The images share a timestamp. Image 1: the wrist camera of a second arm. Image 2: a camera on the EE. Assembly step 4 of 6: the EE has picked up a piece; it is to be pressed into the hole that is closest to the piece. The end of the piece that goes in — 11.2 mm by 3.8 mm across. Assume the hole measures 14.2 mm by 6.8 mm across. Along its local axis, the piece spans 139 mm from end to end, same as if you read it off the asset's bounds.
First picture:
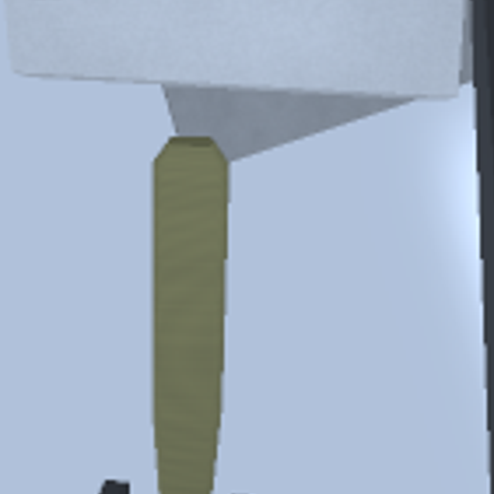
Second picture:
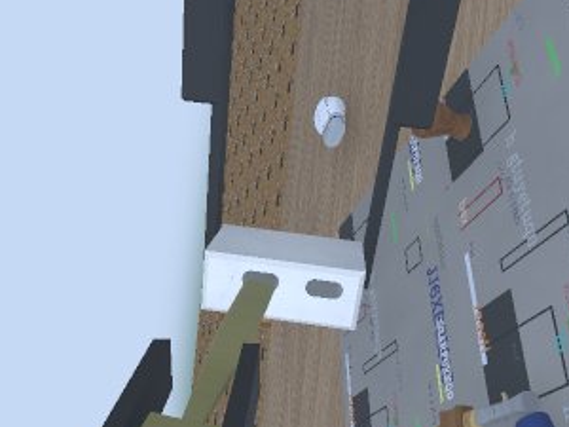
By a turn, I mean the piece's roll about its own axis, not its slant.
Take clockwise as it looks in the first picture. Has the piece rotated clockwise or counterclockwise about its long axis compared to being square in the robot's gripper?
counterclockwise
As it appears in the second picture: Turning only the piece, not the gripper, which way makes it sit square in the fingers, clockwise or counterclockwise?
counterclockwise
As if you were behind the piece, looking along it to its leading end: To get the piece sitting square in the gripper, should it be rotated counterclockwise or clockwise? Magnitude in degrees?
counterclockwise, 10 degrees
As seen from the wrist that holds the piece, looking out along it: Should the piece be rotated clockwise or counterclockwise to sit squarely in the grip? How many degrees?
counterclockwise, 10 degrees
